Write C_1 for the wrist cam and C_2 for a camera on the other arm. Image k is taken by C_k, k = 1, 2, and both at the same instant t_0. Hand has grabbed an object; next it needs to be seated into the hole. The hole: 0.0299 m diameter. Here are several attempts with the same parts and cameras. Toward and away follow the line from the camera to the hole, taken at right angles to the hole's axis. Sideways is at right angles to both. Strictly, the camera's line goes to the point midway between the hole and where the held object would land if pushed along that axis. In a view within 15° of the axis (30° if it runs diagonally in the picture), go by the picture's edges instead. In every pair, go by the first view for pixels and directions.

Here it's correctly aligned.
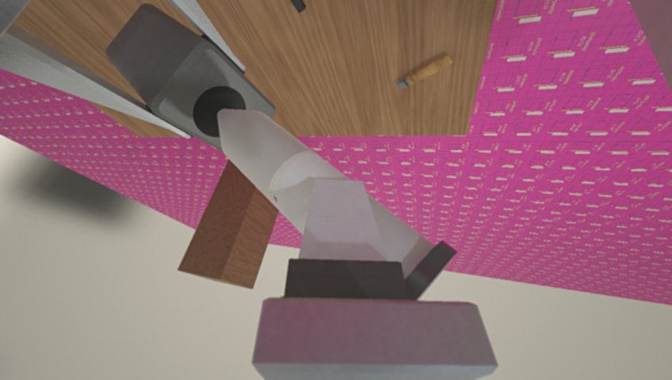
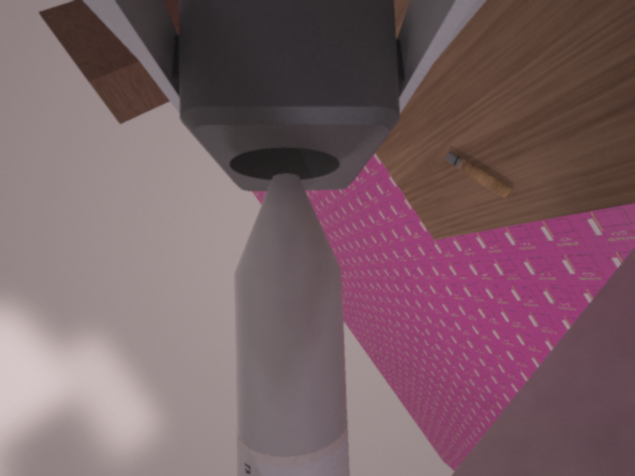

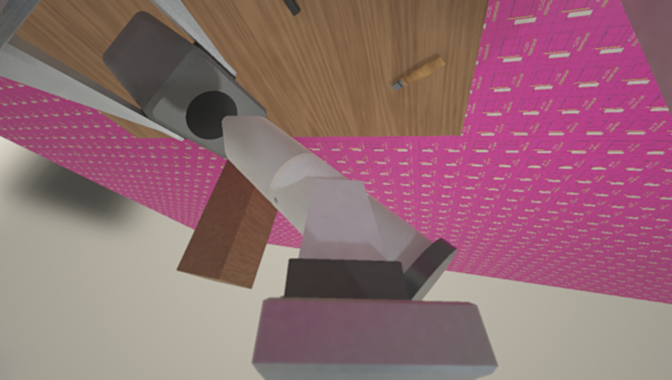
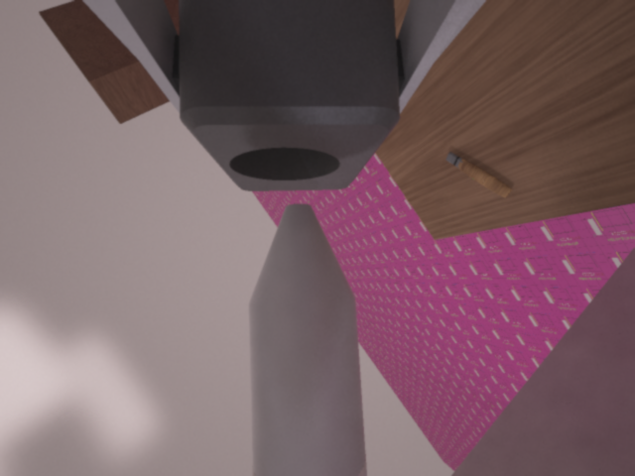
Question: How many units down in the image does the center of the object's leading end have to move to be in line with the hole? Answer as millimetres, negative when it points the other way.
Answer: +3
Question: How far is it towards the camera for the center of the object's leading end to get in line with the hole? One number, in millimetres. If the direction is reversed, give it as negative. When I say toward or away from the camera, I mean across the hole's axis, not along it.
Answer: +1
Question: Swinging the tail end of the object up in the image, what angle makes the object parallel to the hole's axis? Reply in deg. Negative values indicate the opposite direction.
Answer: 0
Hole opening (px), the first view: (213, 116)
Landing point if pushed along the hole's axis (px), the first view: (218, 113)
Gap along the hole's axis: 11 mm
